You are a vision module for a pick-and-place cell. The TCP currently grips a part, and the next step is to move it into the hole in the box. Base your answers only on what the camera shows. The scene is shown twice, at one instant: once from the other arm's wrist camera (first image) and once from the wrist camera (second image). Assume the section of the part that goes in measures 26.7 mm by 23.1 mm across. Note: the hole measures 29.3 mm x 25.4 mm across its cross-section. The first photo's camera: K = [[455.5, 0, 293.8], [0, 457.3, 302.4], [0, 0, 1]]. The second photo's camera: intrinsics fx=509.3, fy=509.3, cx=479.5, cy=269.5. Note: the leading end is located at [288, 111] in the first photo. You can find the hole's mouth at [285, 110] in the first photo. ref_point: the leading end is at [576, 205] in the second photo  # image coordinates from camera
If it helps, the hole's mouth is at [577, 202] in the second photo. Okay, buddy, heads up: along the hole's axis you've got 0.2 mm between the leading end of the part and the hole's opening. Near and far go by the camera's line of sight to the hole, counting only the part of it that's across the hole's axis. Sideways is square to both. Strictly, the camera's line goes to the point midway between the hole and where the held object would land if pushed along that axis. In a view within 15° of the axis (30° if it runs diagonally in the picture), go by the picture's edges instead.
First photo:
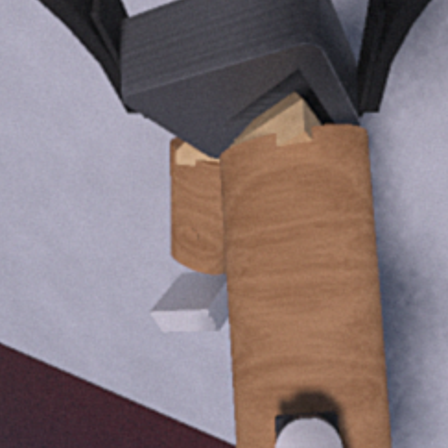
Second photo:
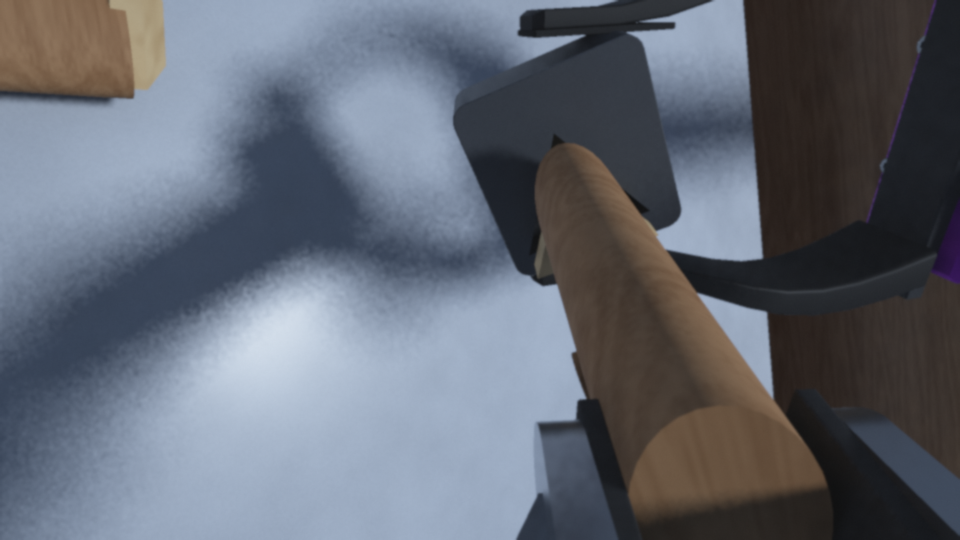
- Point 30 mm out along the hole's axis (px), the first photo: [294, 241]
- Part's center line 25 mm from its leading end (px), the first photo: [295, 219]
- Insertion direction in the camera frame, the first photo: [-0.07, -1.00, 0.06]
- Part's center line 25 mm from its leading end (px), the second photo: [601, 259]
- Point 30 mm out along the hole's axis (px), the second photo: [610, 270]
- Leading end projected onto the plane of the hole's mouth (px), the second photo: [576, 205]
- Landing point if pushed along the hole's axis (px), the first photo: [288, 110]
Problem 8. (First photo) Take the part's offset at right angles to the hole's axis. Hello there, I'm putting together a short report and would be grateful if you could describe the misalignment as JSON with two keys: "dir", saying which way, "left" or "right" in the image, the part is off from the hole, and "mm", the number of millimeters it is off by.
{"dir": "right", "mm": 1}
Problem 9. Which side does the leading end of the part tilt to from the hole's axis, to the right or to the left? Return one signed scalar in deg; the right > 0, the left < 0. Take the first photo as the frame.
0
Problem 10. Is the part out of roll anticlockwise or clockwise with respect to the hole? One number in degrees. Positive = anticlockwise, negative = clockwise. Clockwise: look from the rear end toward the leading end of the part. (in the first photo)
0
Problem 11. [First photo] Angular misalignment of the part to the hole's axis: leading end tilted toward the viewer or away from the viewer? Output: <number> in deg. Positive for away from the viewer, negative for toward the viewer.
0
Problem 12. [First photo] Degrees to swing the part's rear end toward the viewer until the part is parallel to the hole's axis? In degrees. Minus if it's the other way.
0
